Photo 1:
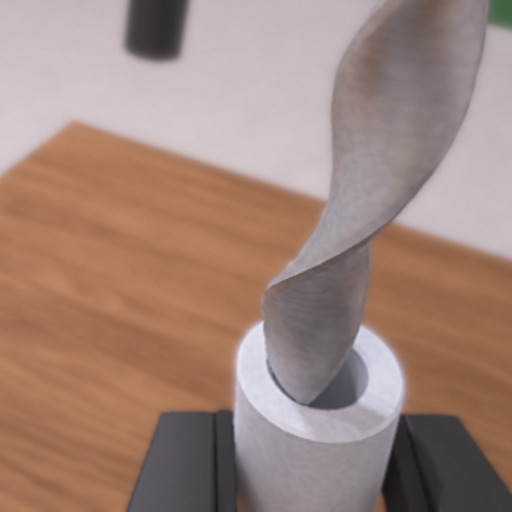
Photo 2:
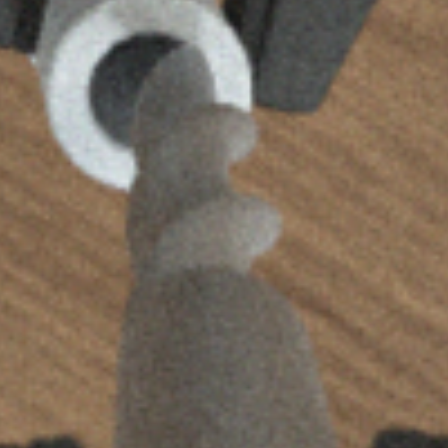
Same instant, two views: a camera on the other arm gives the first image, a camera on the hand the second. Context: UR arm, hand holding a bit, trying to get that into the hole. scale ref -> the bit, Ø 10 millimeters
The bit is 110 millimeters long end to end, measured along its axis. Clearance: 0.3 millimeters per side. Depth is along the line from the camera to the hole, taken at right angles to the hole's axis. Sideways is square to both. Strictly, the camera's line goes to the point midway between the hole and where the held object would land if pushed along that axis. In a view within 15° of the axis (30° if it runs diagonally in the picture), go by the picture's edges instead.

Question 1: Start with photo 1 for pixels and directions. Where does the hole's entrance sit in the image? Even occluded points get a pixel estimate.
x=319, y=365

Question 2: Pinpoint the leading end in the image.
x=289, y=362

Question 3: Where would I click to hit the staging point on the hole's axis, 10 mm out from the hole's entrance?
x=329, y=294

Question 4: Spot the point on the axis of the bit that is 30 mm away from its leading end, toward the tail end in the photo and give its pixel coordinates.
x=387, y=120

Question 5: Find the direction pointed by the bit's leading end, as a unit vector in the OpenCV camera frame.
[-0.17, 0.81, 0.56]

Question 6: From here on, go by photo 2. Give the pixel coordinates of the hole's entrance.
x=149, y=94

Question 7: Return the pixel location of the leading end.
x=190, y=100

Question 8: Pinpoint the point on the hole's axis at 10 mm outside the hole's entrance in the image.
x=167, y=136

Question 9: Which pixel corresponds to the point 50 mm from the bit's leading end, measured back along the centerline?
x=208, y=291

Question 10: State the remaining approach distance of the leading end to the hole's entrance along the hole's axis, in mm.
1 mm

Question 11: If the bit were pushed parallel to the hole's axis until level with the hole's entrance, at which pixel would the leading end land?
x=188, y=97

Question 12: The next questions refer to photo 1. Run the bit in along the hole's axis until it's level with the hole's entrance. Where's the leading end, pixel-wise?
x=288, y=368

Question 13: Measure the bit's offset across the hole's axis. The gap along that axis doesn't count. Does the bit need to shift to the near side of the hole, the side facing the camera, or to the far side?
far

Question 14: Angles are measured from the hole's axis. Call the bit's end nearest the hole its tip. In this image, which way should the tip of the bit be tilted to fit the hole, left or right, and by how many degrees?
Right, 11 degrees

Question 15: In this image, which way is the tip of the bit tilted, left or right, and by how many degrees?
Left, 11 degrees

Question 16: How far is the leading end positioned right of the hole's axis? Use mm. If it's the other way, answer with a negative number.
-3

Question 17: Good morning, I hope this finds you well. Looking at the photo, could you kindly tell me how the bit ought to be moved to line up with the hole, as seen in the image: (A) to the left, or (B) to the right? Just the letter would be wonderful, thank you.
B

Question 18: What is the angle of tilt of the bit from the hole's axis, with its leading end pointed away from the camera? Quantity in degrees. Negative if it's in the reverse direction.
+3

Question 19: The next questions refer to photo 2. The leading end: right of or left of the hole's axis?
Right

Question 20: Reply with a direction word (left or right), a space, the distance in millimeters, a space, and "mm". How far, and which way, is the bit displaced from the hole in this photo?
right 3 mm

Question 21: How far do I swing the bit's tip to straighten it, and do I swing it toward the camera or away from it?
10°, toward the camera

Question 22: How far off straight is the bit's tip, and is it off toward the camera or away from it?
10°, away from the camera
